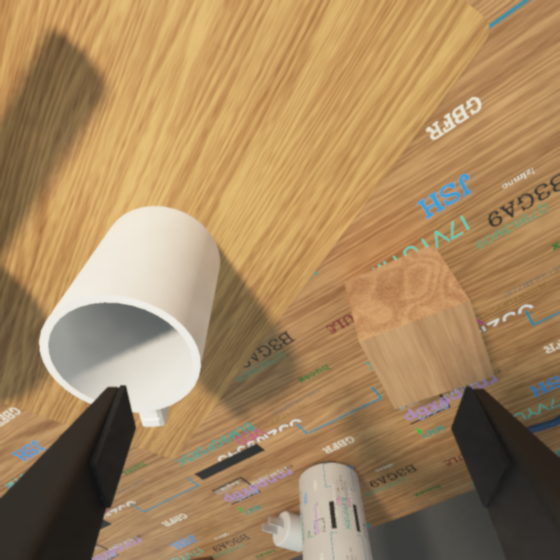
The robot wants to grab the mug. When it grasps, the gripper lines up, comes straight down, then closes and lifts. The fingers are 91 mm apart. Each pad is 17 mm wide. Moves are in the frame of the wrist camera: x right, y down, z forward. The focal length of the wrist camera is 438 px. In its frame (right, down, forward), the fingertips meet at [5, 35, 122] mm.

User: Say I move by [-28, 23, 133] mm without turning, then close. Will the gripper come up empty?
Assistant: Yes.
